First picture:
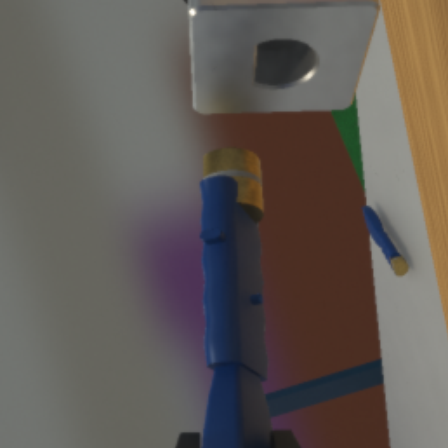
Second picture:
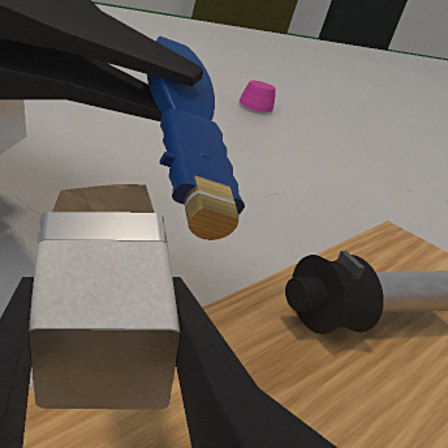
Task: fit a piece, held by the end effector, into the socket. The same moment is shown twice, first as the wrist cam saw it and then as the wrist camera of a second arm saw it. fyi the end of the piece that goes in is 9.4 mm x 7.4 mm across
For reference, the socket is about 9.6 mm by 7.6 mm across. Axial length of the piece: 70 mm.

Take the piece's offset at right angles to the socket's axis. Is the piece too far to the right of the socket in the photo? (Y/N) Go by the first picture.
N
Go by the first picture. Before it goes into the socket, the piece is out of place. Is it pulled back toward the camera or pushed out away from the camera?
Pushed out
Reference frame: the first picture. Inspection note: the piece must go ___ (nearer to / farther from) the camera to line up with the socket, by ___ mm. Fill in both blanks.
Nearer to, 20.2 mm
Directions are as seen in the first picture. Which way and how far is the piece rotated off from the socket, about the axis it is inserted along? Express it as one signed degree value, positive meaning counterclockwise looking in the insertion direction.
+22°
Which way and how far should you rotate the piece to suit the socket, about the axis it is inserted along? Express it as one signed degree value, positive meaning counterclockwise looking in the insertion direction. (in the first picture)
-22°
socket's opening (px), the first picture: [278, 65]
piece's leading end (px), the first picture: [229, 162]
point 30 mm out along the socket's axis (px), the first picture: [295, 290]
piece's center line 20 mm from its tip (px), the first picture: [234, 288]
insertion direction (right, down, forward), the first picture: [-0.03, -0.92, 0.39]
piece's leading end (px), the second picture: [213, 223]
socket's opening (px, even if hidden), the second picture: [101, 253]
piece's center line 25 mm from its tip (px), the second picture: [194, 141]
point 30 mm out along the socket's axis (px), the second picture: [99, 154]
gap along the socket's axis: 2.2 mm
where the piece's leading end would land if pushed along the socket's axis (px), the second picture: [215, 231]
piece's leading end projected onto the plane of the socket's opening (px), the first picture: [228, 150]
